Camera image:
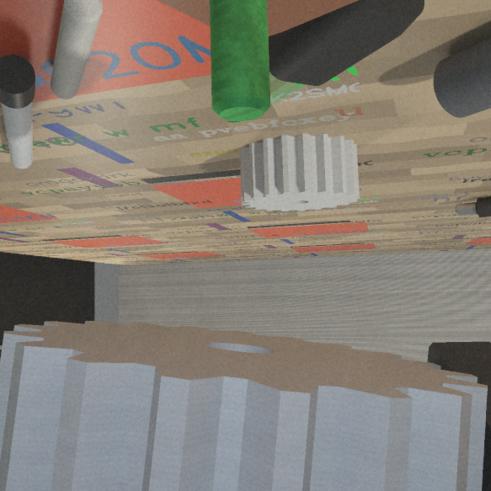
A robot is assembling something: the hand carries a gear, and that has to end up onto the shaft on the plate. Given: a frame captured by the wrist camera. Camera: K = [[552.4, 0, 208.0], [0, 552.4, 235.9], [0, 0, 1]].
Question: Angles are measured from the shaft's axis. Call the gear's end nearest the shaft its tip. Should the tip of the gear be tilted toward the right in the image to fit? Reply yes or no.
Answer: no
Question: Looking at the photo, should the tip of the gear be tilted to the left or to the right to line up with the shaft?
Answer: To the left.
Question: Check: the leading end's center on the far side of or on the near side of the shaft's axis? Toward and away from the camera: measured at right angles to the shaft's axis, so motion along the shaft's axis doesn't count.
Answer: far side
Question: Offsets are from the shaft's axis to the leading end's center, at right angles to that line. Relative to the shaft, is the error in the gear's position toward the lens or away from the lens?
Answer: Away from the lens
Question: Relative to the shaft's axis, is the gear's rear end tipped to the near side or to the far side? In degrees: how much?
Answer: far side, 0.8 deg
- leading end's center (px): [239, 347]
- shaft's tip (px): [241, 114]
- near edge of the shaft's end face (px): [241, 106]
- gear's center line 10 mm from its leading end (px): [230, 440]
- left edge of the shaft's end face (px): [219, 115]
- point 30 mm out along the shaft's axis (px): [249, 399]
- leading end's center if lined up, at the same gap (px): [248, 350]
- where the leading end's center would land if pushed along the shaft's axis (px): [232, 125]
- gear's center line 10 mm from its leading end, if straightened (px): [241, 441]
